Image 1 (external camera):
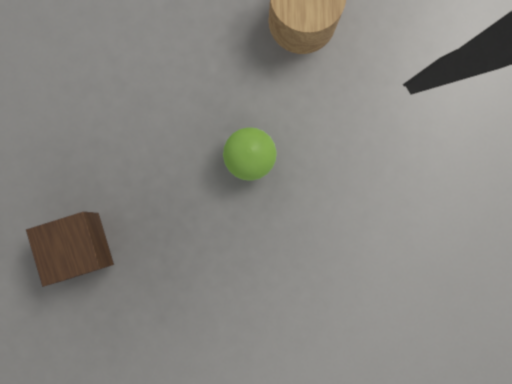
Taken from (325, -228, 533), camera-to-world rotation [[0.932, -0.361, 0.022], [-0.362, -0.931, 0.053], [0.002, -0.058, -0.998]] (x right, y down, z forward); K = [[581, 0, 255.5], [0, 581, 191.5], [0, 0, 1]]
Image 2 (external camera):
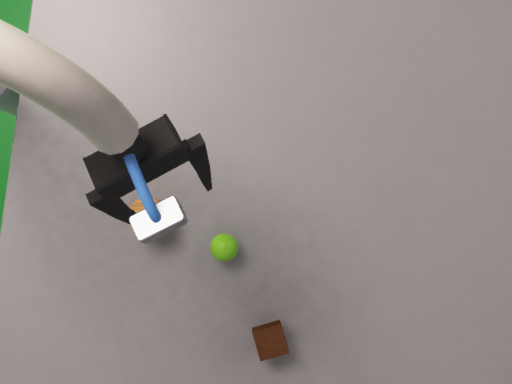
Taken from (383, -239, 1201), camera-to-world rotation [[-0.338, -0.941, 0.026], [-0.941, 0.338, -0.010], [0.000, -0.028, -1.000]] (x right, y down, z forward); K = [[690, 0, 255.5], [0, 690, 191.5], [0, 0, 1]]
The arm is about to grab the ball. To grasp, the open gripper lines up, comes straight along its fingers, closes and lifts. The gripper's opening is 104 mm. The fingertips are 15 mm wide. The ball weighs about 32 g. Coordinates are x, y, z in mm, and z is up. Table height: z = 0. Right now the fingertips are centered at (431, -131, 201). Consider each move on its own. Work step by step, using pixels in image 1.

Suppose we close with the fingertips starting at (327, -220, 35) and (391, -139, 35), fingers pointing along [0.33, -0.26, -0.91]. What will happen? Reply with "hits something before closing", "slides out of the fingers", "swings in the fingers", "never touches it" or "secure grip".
Open fingertips: (253, 216) and (288, 101)
Their height above the table: 35 mm
Way in: clear.
The fingers overlap it by 16 mm from their tips.
They meet a corner or a slope.
That's too steep for friction to hold.
Answer: slides out of the fingers

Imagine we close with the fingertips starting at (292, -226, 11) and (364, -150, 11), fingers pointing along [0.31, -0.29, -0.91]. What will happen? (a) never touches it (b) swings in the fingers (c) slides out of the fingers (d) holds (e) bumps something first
Open fingertips: (220, 236) and (264, 129)
Their height above the table: 11 mm
Way in: clear.
The fingers overlap it by 36 mm from their tips.
Width at the pads: 46 mm
Once gripped, the pads press on it head-on.
Weight: about 32 g
Center of mass: (249, 154)
The pads can hold that.
Answer: d

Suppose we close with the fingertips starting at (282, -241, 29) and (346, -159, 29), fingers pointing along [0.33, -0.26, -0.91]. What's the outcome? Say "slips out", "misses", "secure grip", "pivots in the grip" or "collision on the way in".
Open fingertips: (214, 257) and (249, 143)
Their height above the table: 29 mm
Way in: a finger hits the ball at (239, 137).
Answer: collision on the way in
